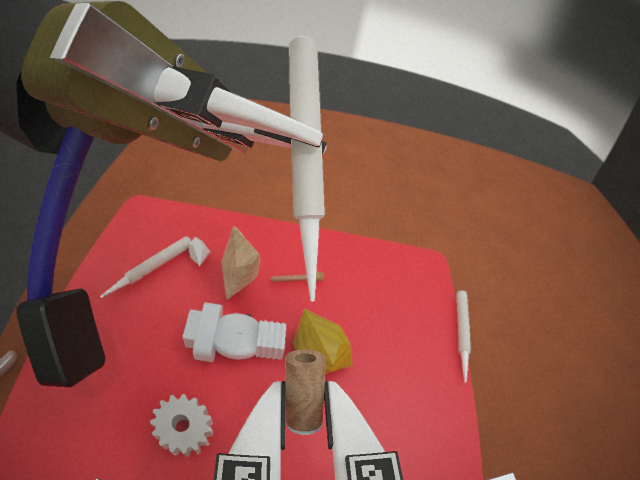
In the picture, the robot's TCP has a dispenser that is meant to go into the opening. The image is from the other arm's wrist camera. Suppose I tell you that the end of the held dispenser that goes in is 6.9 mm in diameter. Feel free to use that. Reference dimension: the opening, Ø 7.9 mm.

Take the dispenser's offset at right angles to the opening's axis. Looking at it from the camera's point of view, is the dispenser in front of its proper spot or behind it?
front

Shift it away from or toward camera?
Away

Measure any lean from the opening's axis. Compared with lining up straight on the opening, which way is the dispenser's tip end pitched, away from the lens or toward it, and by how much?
Toward the lens, 5.1°

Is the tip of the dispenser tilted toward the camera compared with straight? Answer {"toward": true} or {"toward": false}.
{"toward": true}

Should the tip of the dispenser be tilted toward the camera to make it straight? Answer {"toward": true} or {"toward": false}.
{"toward": false}

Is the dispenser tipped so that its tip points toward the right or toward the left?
Its tip points toward the right.

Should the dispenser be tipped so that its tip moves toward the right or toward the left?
Its tip should move toward the left.

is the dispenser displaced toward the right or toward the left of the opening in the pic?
toward the right

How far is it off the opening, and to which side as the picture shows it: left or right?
2.0 mm to the right

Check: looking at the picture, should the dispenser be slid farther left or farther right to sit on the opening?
Farther left
